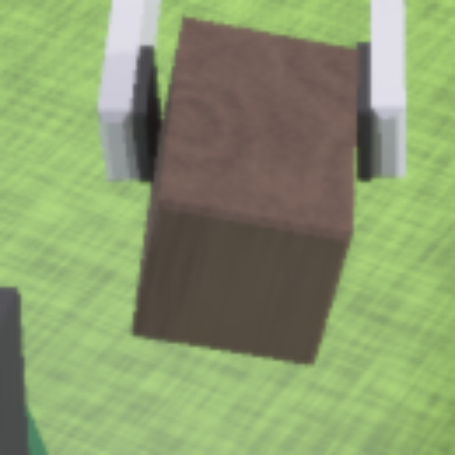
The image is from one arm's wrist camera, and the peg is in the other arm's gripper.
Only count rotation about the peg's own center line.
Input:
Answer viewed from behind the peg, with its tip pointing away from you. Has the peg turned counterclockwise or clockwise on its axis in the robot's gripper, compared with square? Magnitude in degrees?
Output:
14° counterclockwise
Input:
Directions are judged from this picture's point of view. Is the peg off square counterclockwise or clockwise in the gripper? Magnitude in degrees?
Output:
14° clockwise
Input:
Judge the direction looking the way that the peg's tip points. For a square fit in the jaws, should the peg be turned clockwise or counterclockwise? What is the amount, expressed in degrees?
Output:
14° clockwise
